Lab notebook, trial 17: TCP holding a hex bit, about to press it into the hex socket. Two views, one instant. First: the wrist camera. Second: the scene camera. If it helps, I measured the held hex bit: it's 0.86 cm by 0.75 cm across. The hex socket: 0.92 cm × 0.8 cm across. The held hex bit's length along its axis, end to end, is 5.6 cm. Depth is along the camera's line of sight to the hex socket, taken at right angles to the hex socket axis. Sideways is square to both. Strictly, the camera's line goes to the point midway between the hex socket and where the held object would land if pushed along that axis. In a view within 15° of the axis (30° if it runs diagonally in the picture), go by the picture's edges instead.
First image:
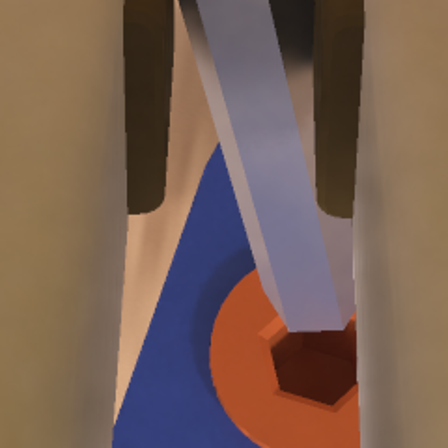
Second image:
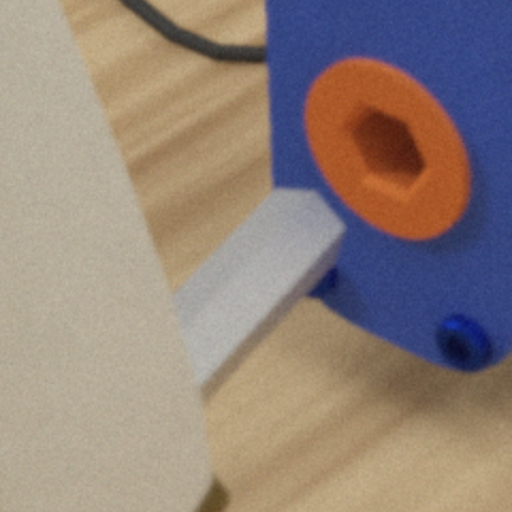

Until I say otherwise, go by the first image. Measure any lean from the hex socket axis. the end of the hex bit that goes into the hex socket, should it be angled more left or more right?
left
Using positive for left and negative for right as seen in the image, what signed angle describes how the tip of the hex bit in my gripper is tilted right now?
-8°
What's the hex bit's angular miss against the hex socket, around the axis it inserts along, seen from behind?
16 degrees counterclockwise
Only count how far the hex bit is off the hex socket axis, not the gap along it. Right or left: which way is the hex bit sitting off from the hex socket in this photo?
left
